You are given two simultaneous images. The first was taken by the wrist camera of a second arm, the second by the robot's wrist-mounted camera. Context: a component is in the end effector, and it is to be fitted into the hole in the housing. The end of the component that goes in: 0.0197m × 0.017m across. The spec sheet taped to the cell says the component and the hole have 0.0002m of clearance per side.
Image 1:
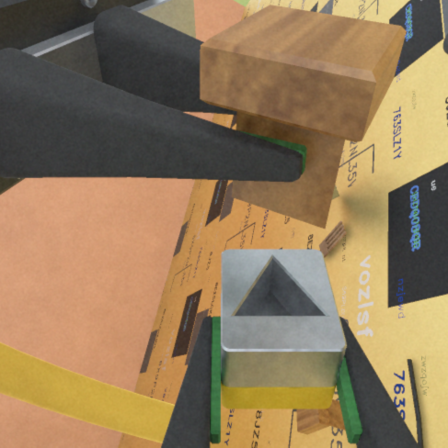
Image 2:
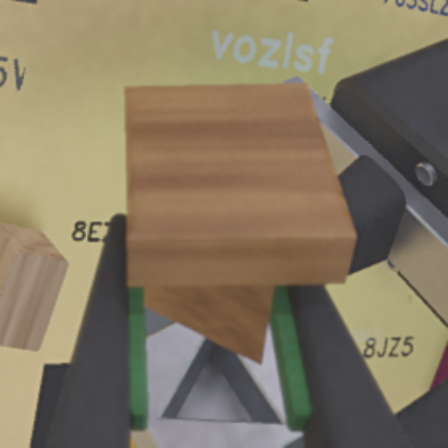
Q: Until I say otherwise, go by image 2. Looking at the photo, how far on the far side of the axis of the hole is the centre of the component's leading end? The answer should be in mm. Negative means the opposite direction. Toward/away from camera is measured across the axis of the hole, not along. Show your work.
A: Image 2: tip at [214, 304], hole at [219, 383]
Image 1: tip at [286, 197], hole at [277, 293]
Let g be the gap along the axis, d the offset away from image 2's camera, and s the offset to the right in image 2
s ≈ -2.4 mm
In image 2 it looks 10.5 mm out along the axis: 0.46 g + 0.89 d + 0.02 s = 10.5
In image 1 it looks 19.3 mm out along the axis: 0.65 g - 0.38 d - 0.66 s = 19.3
Solving: g = 26.3 mm, d = -1.7 mm
Final answer: -1.7
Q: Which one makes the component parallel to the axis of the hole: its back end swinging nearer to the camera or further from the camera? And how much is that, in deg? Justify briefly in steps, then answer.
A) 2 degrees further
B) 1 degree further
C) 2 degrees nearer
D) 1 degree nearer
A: Tip at [214, 304]
30 mm back along its center line: [225, 169]
If it were straight, that would be at [230, 175]
The difference has a component of 5.1 px further from the camera
At about 5.88 px/mm, that's 5.1 / 5.88 = 0.9 mm
Its back end leans asin(0.9 / 30) = 2° that way, so its tip points nearer to the camera
Final answer: C
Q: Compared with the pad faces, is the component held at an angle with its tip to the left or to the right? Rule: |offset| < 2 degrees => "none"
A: none
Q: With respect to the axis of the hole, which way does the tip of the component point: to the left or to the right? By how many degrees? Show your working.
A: Tip at [214, 304]
30 mm back along its center line: [225, 169]
If it were straight, that would be at [230, 175]
The difference has a component of 5.1 px to the left
At about 7.72 px/mm, that's 5.1 / 7.72 = 0.7 mm
Its back end leans asin(0.7 / 30) = 1° that way, so its tip points to the right
Final answer: 1 degree right
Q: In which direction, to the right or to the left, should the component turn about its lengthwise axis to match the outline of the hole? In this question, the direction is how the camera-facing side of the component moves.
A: right
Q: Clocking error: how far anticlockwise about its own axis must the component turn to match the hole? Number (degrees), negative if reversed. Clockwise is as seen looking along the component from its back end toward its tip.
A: 27
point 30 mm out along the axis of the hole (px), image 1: [288, 191]
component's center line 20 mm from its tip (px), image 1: [299, 109]
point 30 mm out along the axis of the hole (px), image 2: [233, 284]
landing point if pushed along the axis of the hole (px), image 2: [204, 389]
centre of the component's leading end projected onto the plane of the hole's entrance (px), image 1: [277, 283]
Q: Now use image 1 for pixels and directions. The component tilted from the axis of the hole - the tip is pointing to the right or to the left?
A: left
